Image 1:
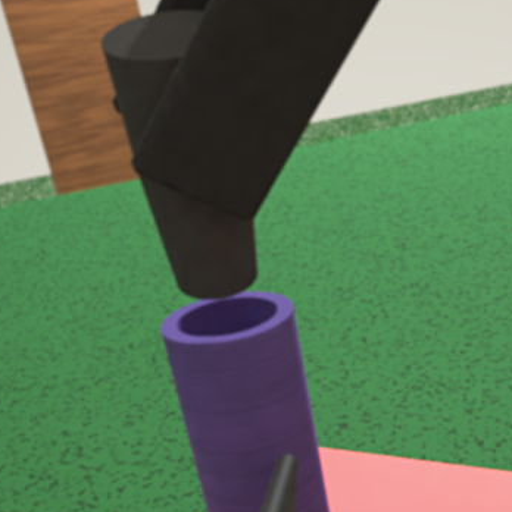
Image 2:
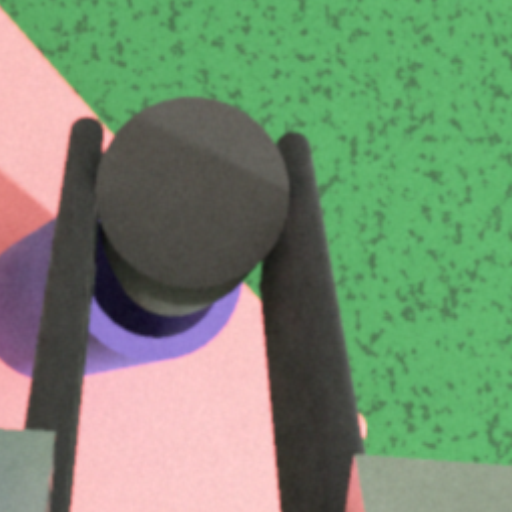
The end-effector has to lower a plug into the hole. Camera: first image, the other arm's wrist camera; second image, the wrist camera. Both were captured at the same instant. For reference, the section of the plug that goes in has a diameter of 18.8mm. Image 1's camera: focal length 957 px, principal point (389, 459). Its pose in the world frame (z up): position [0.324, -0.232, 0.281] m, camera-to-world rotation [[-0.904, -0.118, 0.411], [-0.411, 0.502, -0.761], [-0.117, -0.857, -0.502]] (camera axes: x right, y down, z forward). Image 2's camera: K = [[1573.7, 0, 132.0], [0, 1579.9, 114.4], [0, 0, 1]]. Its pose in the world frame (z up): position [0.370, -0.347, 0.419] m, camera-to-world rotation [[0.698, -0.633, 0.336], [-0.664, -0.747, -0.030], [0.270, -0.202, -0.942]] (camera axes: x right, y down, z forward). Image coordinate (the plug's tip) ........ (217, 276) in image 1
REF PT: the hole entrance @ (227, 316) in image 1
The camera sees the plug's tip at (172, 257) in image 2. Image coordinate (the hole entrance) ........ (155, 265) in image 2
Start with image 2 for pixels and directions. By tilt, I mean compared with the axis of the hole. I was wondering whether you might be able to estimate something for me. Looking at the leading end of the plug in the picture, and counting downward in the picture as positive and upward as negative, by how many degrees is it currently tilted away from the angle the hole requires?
+7°
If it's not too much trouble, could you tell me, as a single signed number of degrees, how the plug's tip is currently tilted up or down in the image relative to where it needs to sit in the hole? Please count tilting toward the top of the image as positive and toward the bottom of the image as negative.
-7°
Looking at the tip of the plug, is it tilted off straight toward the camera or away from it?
Away
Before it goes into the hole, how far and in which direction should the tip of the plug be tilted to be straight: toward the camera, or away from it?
13° toward the camera
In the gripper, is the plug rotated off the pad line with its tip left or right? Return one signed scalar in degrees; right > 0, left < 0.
0
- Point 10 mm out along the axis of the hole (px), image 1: (216, 265)
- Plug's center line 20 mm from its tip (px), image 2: (180, 230)
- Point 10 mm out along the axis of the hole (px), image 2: (177, 257)
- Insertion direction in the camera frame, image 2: [-0.27, 0.20, 0.94]
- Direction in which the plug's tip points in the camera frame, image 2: [-0.02, 0.24, 0.97]
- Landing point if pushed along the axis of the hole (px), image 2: (155, 264)
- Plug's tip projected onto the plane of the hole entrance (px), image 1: (226, 316)
